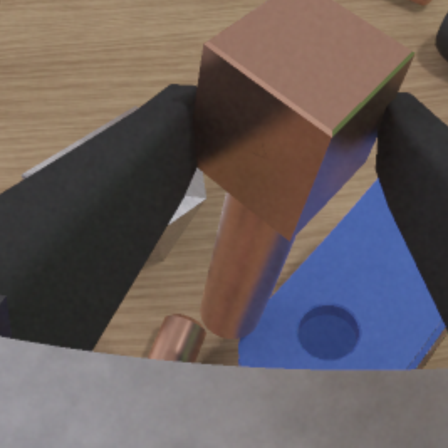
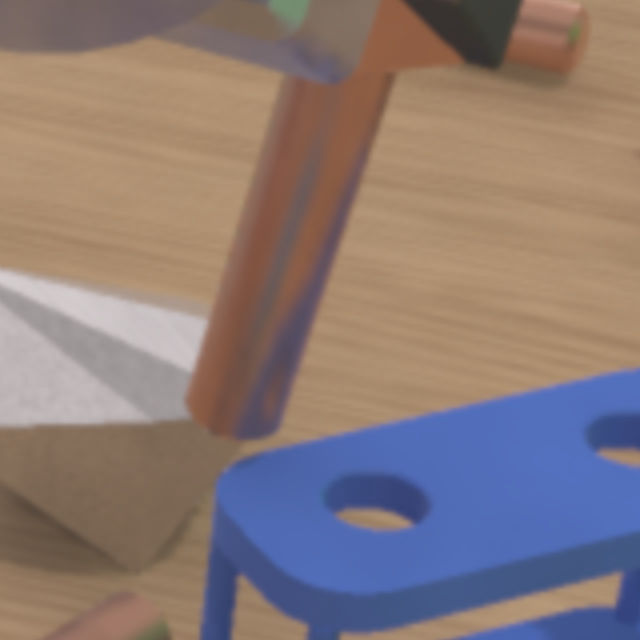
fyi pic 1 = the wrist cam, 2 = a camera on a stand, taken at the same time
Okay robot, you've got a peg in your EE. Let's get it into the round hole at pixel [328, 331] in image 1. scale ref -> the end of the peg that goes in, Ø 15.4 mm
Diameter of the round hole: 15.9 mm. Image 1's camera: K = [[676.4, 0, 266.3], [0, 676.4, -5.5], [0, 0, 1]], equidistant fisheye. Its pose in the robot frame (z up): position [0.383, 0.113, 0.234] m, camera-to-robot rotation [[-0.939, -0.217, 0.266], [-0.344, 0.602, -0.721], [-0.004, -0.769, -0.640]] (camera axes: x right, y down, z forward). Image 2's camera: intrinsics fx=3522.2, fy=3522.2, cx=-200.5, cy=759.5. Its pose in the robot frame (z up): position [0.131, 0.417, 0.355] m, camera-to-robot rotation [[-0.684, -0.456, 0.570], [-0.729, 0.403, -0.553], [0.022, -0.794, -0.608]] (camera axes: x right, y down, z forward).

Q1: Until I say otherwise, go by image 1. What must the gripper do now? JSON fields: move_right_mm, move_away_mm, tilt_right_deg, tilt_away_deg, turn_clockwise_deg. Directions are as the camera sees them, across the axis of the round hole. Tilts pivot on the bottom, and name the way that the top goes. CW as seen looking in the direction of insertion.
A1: {"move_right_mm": 25.4, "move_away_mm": -2.2, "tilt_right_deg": -10, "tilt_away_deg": 0, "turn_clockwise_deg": 0}

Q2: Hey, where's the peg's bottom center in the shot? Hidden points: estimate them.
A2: (229, 314)

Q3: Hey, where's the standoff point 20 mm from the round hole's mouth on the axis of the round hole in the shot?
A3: (334, 300)

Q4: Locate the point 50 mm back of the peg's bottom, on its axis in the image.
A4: (261, 217)

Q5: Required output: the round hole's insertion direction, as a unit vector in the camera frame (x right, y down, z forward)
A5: [0.00, 0.77, 0.64]

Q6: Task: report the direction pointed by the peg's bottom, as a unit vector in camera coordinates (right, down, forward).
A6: [-0.17, 0.75, 0.64]

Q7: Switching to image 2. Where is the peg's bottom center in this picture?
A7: (230, 418)

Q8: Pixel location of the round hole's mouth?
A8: (376, 498)

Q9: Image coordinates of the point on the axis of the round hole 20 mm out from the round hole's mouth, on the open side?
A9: (393, 384)

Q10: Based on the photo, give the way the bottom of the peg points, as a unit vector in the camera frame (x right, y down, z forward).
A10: [-0.17, 0.73, 0.66]

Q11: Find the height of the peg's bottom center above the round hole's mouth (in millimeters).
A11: 5 mm

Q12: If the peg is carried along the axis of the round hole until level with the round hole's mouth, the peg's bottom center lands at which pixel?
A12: (227, 445)

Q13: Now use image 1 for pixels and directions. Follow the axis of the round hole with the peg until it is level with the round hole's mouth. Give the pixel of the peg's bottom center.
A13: (230, 321)

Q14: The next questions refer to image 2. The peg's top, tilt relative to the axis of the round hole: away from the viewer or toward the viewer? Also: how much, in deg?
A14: Toward, 3.1°

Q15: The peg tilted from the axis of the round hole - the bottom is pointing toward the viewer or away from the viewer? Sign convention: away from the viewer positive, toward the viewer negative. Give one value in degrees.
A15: 3.1
